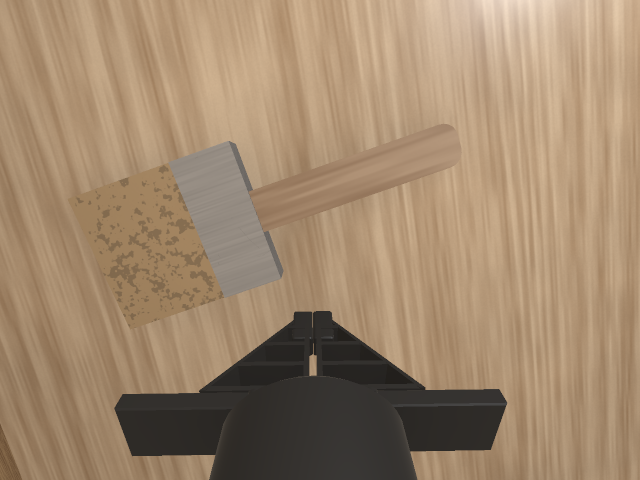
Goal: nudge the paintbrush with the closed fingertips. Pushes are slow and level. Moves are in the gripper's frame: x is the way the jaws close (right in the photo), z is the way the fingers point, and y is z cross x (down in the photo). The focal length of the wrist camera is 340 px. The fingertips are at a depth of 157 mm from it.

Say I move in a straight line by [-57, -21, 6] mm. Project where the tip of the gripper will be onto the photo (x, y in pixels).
[185, 273]

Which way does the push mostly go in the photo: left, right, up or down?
left

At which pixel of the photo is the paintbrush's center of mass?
[238, 217]

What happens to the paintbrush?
It slides, and turns clockwise by about 15° (seen from above).
